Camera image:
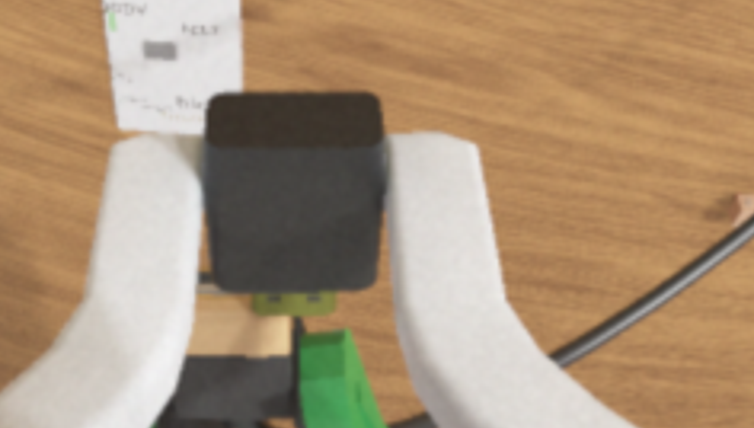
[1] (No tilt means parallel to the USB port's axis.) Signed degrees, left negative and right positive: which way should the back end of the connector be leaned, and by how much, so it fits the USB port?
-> -2°
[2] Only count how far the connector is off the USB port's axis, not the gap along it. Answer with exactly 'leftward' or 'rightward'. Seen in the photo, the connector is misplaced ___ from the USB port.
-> rightward
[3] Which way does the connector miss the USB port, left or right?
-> right
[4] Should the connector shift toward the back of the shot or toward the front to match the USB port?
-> Toward the back
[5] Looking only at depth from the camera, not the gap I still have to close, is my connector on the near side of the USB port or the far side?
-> It's on the near side.
